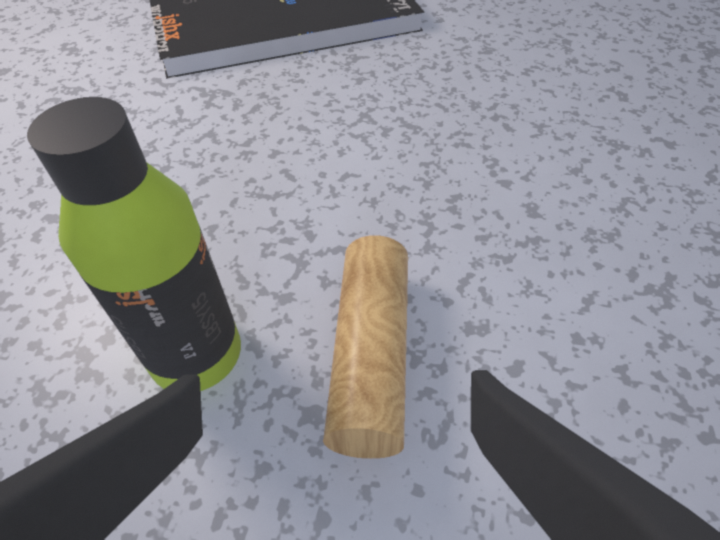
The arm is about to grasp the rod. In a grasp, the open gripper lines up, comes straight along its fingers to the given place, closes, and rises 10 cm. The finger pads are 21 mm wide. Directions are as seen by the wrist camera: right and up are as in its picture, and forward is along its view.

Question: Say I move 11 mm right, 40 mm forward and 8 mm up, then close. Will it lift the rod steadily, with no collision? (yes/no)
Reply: no
